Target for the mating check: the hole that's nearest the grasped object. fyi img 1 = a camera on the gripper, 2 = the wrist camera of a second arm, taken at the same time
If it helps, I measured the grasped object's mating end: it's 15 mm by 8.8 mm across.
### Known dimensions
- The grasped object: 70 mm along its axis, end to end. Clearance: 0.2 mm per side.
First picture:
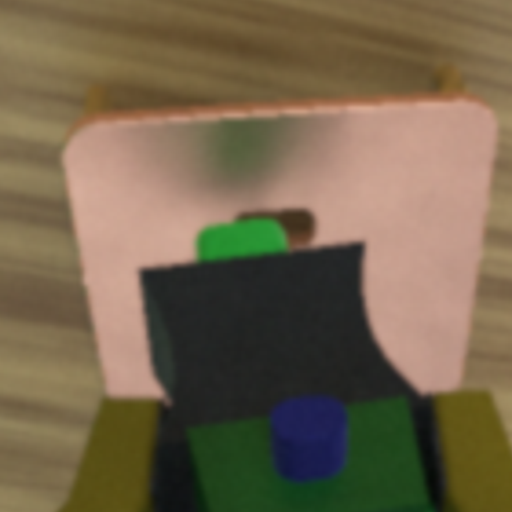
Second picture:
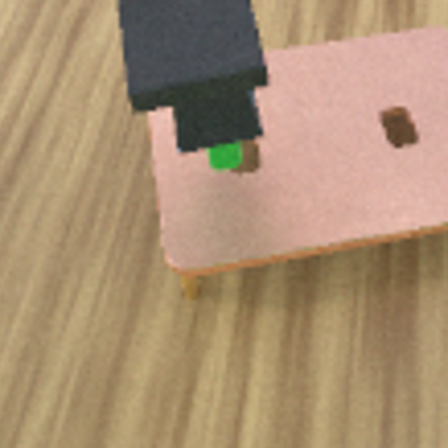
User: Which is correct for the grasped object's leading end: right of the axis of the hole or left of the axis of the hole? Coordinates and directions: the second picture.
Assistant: Left
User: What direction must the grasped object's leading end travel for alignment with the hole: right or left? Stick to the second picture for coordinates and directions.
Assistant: Right
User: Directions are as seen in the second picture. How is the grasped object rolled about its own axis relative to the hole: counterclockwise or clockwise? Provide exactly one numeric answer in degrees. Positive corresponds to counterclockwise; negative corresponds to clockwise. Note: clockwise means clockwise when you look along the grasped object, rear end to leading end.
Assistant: -0.2
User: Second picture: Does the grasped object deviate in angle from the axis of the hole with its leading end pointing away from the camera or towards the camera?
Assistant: Towards
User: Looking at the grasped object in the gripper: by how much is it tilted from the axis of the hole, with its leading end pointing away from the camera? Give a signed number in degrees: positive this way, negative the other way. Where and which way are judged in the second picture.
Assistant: -4.9
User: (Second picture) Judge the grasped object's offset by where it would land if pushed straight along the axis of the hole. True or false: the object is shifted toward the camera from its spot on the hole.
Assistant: True
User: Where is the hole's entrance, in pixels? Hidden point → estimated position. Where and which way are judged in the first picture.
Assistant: (273, 229)
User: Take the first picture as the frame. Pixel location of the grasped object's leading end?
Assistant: (238, 241)
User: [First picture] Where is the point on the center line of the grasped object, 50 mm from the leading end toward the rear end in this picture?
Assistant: (293, 459)
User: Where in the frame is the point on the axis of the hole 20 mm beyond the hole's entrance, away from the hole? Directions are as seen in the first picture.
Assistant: (283, 305)
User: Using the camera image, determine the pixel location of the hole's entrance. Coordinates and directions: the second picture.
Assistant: (243, 152)
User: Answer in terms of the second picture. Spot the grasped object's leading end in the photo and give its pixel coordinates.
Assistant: (224, 151)
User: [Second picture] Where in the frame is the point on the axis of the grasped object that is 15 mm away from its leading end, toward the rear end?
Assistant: (215, 110)
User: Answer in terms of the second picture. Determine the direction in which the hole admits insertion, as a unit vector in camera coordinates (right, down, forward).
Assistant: [0.00, 0.72, 0.70]
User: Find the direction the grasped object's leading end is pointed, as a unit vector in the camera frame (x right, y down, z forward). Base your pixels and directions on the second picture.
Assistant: [0.09, 0.76, 0.64]
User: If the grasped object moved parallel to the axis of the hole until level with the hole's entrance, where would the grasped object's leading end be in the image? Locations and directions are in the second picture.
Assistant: (227, 173)
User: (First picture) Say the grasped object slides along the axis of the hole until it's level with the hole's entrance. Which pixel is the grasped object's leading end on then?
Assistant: (235, 208)
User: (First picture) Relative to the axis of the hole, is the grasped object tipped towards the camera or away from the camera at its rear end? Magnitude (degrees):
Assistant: Towards, 3.9 degrees
